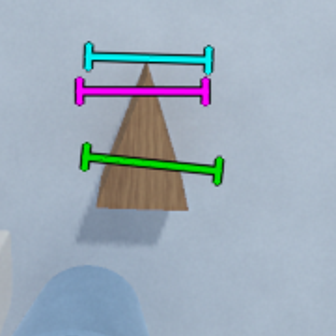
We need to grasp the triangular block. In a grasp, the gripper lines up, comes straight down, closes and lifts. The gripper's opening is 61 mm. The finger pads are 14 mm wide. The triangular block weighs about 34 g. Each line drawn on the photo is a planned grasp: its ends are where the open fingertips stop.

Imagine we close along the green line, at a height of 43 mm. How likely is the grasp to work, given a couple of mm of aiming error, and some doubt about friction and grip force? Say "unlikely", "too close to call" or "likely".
unlikely
